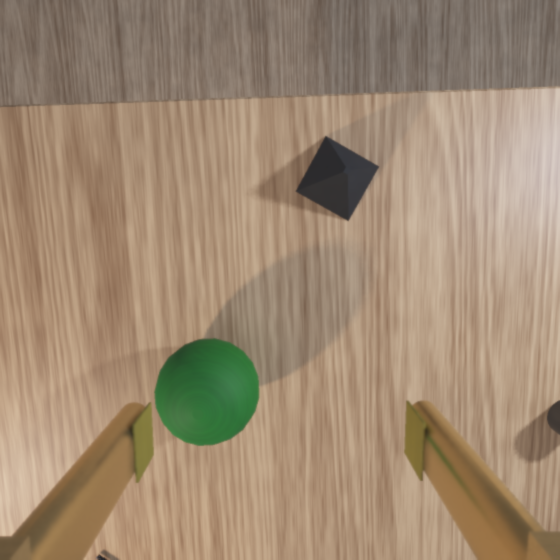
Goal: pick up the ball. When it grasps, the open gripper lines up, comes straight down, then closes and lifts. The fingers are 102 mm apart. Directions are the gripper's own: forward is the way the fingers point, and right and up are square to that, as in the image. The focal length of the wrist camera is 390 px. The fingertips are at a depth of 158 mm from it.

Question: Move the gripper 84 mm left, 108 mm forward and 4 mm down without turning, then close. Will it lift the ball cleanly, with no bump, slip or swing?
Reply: No

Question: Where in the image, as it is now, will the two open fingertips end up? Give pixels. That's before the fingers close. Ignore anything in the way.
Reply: (79, 354) and (229, 353)

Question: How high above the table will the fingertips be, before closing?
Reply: 44 mm
